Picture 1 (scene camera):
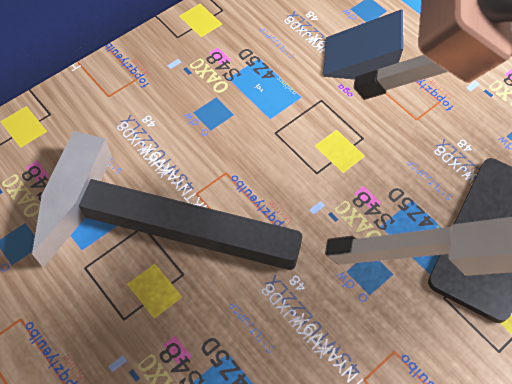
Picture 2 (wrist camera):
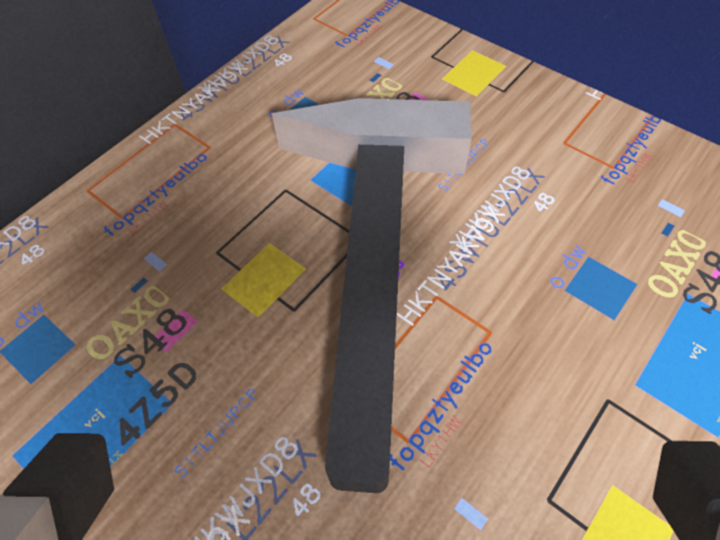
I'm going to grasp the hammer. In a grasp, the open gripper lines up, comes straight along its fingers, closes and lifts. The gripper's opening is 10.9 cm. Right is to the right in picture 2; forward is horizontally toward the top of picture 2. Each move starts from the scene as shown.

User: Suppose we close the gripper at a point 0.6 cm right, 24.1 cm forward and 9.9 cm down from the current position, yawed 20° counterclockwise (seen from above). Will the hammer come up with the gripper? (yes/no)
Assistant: no

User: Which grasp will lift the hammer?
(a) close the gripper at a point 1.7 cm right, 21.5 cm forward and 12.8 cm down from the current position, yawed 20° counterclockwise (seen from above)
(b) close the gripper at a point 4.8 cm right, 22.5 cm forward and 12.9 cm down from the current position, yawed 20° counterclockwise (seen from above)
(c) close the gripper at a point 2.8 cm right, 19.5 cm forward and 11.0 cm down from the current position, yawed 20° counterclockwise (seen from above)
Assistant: (a)

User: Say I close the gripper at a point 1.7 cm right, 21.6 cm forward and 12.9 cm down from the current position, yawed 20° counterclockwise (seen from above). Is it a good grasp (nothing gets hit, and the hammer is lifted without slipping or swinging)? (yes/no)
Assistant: yes
